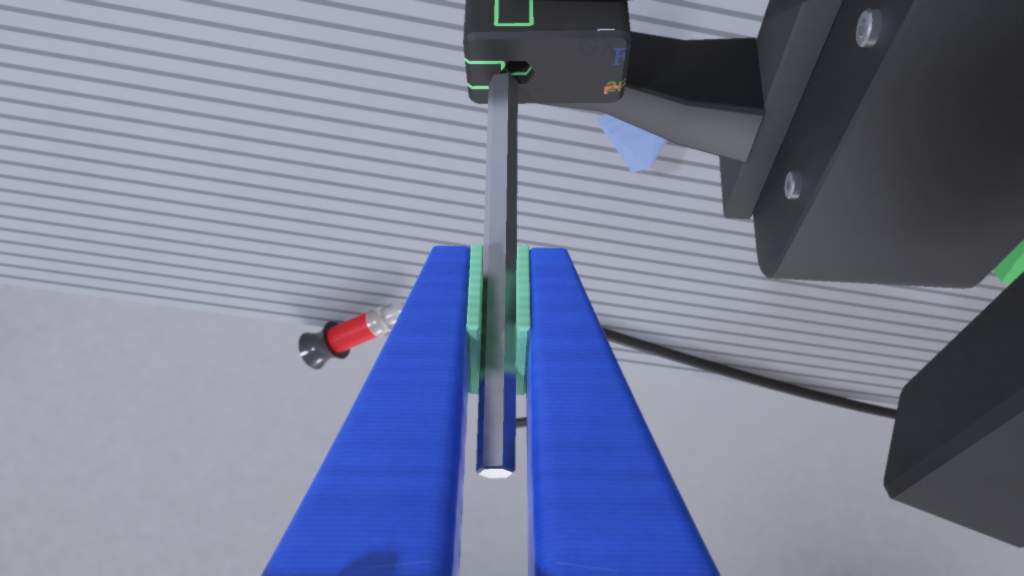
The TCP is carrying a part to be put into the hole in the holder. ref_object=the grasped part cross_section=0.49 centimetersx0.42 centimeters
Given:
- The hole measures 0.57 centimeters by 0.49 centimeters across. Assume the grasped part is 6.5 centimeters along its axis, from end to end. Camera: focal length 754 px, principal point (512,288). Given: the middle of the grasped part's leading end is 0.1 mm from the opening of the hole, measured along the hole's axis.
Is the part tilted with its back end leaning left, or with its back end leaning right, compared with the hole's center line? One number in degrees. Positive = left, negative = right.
0
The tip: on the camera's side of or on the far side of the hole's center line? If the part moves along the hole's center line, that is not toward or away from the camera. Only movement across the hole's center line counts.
Far side
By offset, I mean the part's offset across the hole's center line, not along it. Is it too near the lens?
No
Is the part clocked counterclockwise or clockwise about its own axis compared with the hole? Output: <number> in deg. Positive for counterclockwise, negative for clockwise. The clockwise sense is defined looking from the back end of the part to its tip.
8
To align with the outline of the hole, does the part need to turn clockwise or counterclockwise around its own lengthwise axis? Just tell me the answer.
Clockwise
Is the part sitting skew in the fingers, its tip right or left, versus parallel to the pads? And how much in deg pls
0°
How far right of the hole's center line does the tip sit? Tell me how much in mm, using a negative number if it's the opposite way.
-2.3
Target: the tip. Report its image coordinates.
(503,82)
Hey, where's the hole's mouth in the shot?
(517,72)
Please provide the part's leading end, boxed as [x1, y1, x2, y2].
[489, 71, 517, 91]
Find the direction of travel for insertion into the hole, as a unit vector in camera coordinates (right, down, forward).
[0.01, -0.86, 0.50]
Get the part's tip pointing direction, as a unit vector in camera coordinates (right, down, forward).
[0.01, -0.86, 0.50]
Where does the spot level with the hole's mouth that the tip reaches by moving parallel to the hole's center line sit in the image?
(503,81)
